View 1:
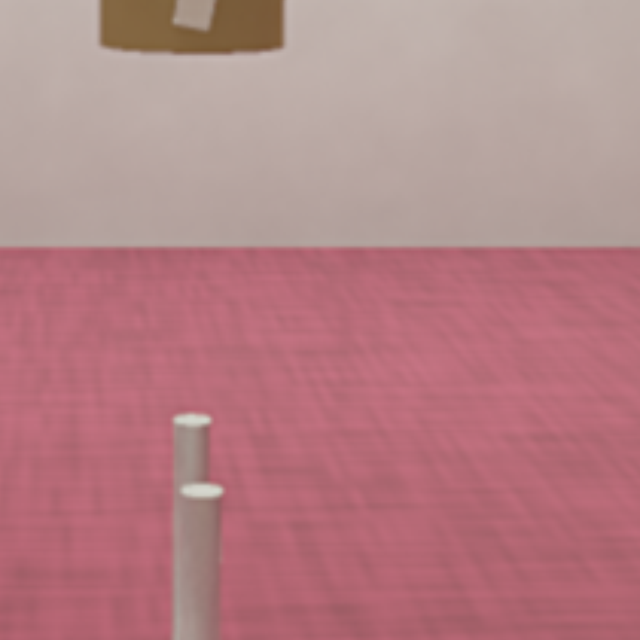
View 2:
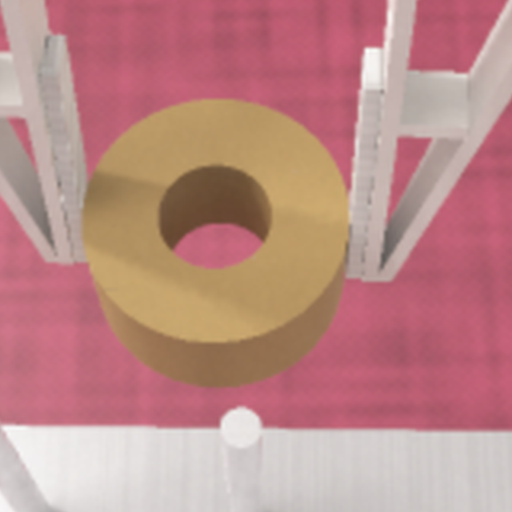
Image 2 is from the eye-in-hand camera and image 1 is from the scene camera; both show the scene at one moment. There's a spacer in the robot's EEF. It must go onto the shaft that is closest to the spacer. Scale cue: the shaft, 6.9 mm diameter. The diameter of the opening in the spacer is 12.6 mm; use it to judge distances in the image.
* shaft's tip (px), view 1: (201, 490)
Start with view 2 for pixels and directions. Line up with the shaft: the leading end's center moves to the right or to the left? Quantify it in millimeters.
right, 1.1 mm
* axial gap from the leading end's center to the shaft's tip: 73.0 mm
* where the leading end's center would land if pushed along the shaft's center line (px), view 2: (235, 442)
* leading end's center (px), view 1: (191, 46)
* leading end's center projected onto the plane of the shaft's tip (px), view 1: (186, 489)
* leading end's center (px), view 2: (220, 271)
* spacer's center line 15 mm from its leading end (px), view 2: (215, 218)
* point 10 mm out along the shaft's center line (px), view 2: (239, 409)
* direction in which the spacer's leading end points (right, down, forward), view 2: [0.06, 0.40, 0.91]
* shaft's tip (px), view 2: (240, 427)
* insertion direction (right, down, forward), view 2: [0.06, 0.40, 0.91]
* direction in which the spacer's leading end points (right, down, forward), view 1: [-0.01, 0.99, 0.17]
